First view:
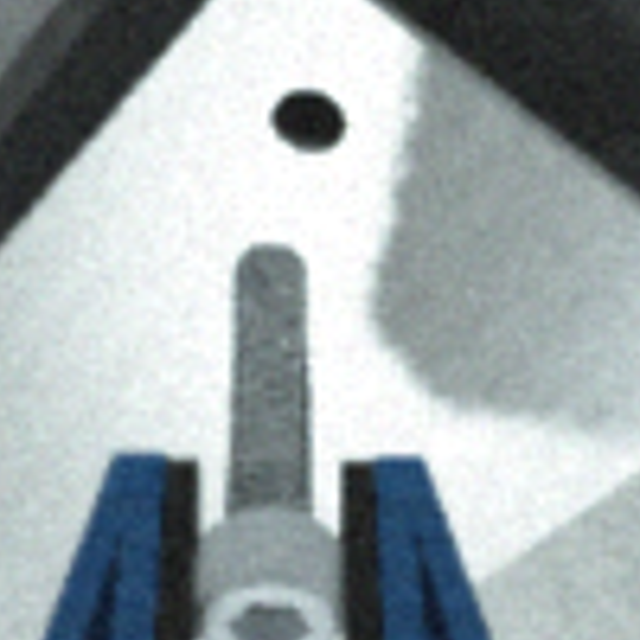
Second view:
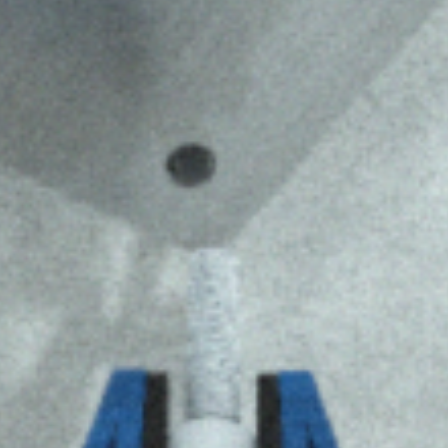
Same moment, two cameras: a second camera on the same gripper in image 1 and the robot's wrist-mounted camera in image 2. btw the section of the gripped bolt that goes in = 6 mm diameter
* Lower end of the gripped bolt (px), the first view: [271, 267]
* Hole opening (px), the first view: [309, 122]
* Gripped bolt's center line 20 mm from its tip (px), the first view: [270, 461]
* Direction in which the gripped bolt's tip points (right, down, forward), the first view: [-0.05, -0.73, 0.68]
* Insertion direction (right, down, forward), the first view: [0.10, -0.72, 0.69]
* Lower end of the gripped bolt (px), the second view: [213, 265]
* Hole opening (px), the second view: [190, 166]
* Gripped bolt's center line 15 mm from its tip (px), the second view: [212, 355]
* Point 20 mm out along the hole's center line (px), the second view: [212, 267]
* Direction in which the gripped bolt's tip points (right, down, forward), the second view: [-0.05, -0.73, 0.68]
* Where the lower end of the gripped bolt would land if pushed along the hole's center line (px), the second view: [192, 167]
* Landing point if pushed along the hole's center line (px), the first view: [306, 119]
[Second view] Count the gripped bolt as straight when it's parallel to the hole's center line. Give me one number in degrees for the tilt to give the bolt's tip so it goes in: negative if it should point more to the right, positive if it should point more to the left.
+8°
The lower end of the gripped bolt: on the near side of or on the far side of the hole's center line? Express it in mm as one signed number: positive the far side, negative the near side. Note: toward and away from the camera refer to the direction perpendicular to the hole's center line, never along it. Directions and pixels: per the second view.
0.3
